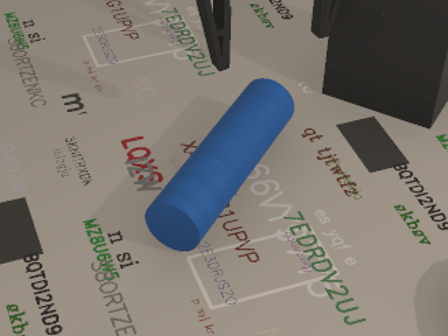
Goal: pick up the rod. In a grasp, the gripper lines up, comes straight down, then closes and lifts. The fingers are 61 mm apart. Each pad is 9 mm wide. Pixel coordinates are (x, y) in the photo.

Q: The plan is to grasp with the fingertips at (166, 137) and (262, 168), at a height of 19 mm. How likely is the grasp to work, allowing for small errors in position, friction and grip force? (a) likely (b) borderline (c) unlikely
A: a
